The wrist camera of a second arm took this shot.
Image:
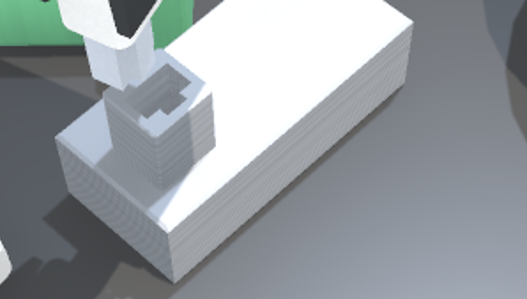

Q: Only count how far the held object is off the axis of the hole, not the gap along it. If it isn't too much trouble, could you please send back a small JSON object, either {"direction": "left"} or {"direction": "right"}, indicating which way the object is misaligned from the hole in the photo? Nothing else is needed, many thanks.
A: {"direction": "left"}

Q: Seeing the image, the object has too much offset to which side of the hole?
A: The left

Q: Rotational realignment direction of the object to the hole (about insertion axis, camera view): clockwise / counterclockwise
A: clockwise

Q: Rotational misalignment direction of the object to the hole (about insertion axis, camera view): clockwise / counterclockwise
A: counterclockwise

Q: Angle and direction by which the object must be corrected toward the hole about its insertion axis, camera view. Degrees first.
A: 16.2° clockwise
